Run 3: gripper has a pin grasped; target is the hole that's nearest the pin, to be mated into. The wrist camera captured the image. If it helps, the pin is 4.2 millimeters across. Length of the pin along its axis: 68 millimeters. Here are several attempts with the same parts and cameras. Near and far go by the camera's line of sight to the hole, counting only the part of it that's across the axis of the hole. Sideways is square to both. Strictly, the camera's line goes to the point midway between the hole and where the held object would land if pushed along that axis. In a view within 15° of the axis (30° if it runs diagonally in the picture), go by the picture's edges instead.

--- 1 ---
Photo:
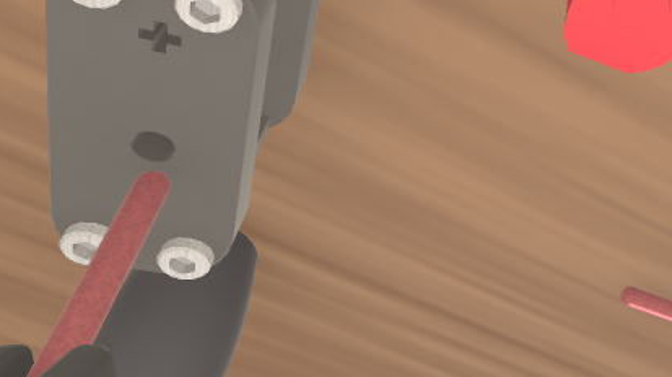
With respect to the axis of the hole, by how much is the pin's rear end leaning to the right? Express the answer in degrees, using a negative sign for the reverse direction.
1
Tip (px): [157, 175]

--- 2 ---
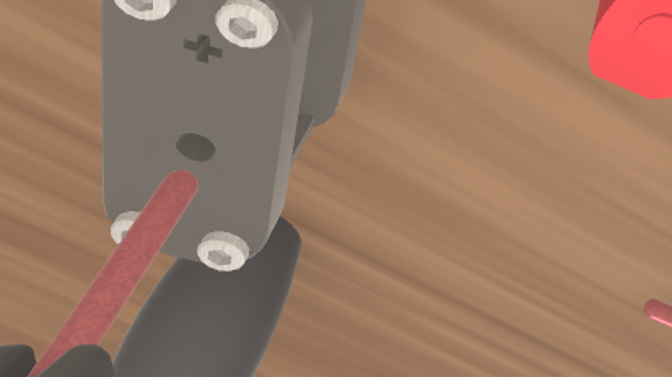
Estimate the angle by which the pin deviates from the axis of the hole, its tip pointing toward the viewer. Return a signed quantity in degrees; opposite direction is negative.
0
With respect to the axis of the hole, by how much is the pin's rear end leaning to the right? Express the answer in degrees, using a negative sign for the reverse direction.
0
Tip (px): [187, 174]

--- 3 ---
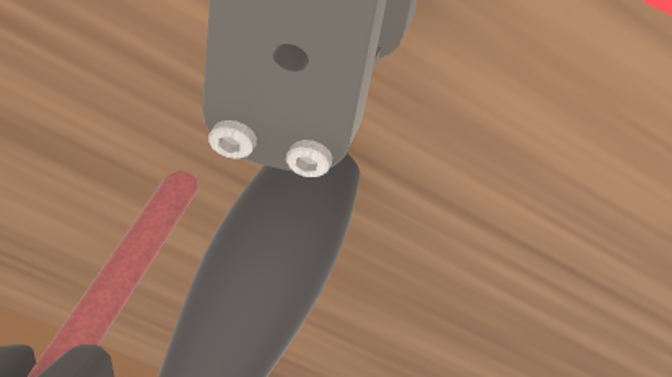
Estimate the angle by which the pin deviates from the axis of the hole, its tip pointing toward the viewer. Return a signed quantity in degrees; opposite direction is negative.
0
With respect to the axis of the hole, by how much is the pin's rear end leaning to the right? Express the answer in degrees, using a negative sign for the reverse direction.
0
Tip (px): [187, 174]

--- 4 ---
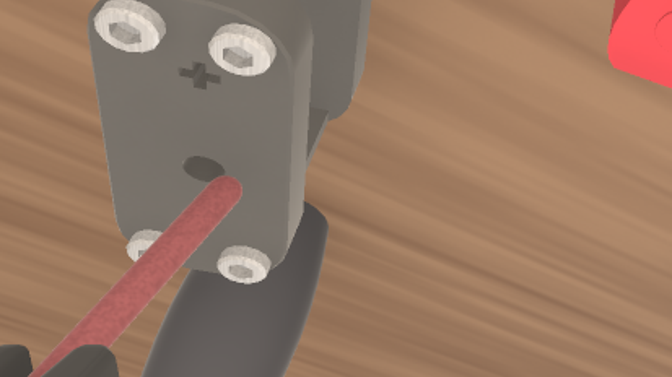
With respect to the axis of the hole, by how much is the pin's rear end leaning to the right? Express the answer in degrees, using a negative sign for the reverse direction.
-13
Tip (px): [234, 180]

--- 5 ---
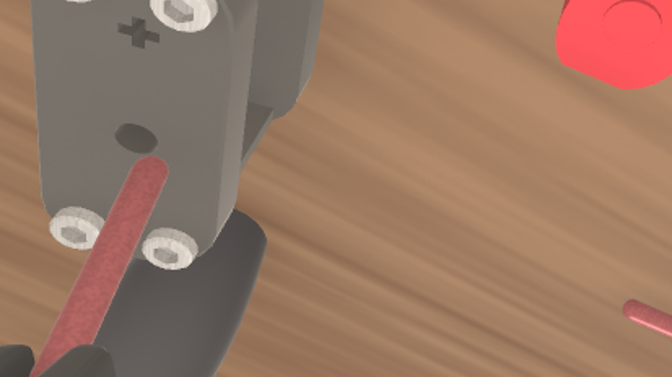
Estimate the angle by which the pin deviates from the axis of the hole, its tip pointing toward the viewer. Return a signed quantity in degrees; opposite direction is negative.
0
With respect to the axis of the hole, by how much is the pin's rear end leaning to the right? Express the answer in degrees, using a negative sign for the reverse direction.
8
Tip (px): [155, 160]

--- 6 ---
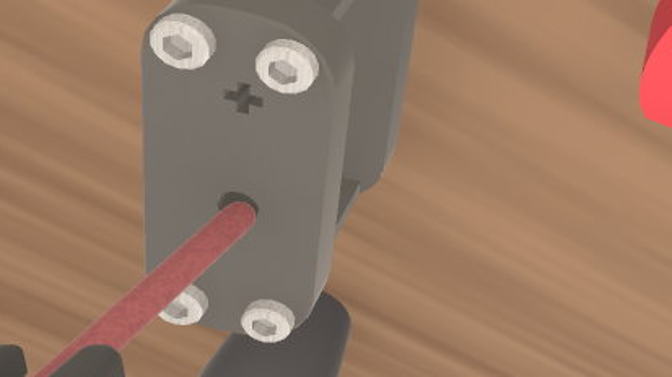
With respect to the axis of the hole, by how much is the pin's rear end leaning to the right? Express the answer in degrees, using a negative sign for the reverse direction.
-12
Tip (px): [247, 208]

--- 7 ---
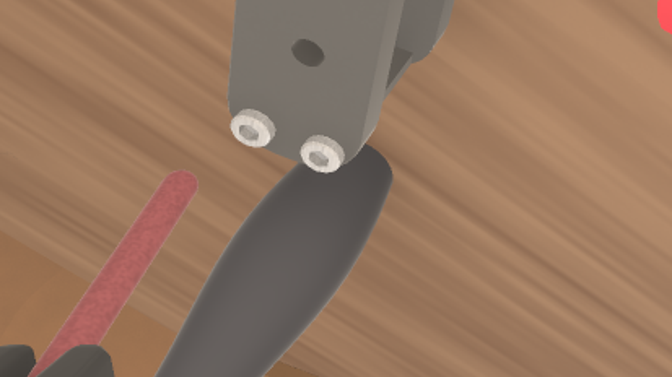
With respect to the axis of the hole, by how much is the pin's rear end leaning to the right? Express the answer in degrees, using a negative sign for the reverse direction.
7
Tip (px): [187, 174]

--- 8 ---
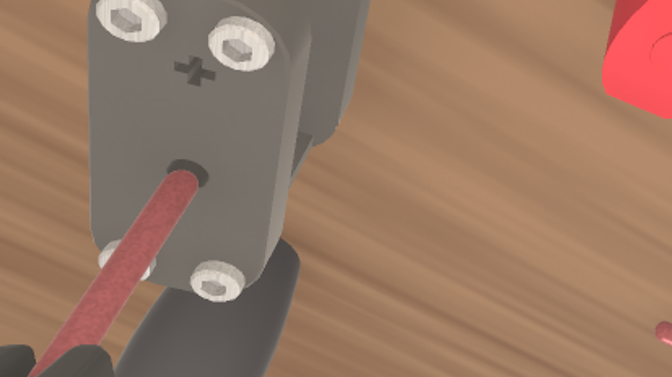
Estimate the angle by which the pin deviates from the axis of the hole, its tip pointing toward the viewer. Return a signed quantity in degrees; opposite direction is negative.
0
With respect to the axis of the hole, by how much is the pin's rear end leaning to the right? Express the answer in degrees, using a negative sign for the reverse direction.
0
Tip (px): [187, 174]
